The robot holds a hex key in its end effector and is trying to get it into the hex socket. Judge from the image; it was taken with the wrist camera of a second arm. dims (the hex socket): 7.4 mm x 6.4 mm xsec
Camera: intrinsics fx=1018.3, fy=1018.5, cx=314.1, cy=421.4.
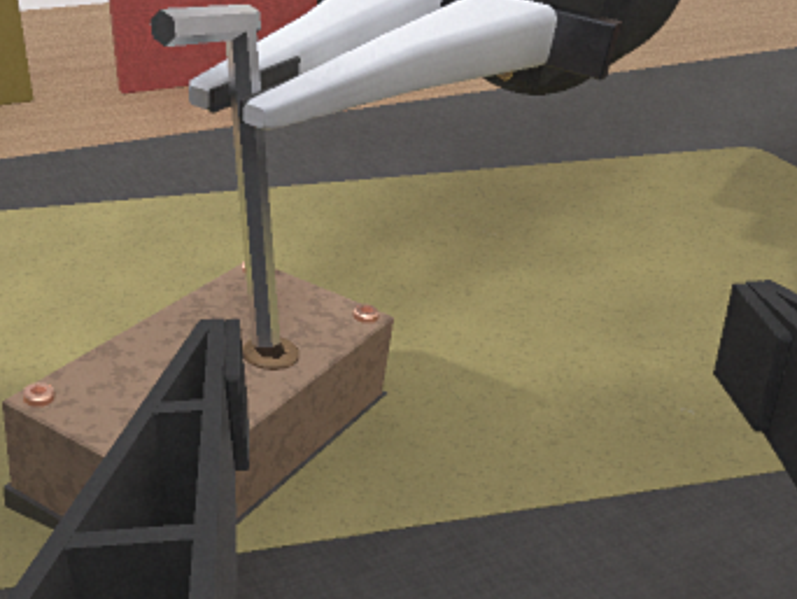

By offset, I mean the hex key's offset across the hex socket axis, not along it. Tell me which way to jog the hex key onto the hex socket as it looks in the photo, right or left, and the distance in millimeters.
Right, 1.2 millimeters

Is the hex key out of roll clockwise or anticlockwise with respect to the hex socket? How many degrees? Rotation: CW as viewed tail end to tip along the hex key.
Unclear from this view: probably between 27° clockwise and 9° anticlockwise. I'd look again from closer, or from another side.

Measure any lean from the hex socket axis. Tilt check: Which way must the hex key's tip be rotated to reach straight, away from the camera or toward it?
The tip must be rotated 14° away from the camera.

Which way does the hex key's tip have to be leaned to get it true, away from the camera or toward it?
Away

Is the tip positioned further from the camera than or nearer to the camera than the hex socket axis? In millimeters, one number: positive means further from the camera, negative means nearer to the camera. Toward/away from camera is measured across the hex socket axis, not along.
0.6

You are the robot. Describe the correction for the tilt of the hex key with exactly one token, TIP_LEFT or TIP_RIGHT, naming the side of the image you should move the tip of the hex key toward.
TIP_LEFT

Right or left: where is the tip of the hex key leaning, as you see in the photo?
right

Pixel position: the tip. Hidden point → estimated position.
[266, 344]

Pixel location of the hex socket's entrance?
[271, 350]

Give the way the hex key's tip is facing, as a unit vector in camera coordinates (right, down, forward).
[0.06, 0.92, 0.38]

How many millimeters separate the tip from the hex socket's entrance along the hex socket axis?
1.0 mm
